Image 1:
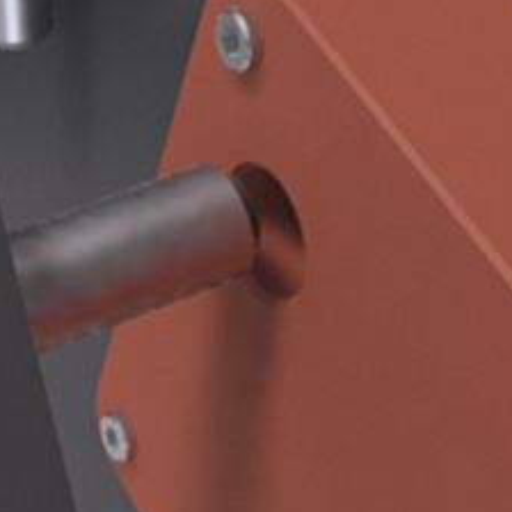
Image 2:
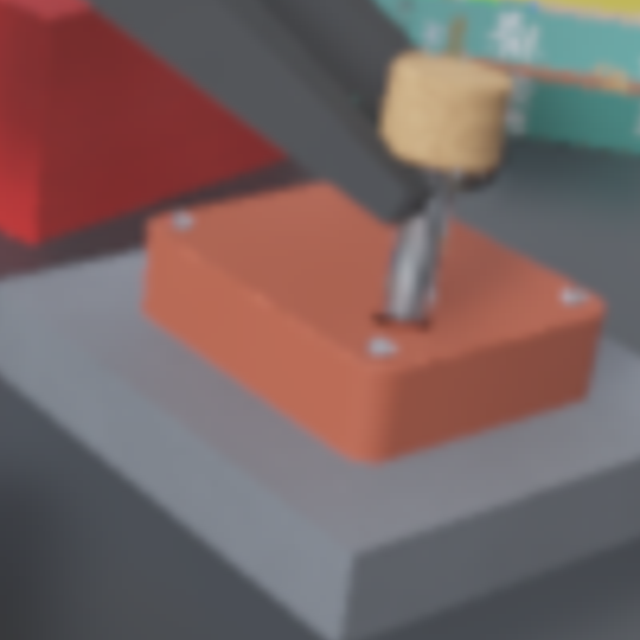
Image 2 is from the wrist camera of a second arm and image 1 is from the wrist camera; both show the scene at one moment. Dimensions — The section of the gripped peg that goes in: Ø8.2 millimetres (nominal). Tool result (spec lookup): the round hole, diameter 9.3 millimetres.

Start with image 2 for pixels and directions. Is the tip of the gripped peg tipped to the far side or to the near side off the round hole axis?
near side
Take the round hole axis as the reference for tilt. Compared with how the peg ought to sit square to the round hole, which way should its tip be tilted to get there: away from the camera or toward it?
Away from the camera
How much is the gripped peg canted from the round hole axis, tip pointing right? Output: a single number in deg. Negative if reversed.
-3
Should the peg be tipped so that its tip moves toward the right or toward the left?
Its tip should move toward the right.
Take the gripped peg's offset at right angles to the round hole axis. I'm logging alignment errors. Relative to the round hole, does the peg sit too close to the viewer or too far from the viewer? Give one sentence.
It sits too close to the viewer.
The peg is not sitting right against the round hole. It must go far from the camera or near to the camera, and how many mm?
Far from the camera, by 2 mm.
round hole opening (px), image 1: x=263, y=235
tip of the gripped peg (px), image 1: x=239, y=212
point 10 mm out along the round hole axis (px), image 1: x=133, y=270
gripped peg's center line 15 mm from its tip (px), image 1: x=41, y=286
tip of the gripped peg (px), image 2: x=403, y=317
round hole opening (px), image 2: x=402, y=319
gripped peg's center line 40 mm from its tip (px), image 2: x=452, y=82
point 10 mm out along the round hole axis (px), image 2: x=410, y=264
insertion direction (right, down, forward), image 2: [-0.10, 0.94, 0.33]
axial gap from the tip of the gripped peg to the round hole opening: 1 mm
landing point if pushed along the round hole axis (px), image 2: x=402, y=324
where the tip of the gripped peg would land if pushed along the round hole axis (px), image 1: x=257, y=208
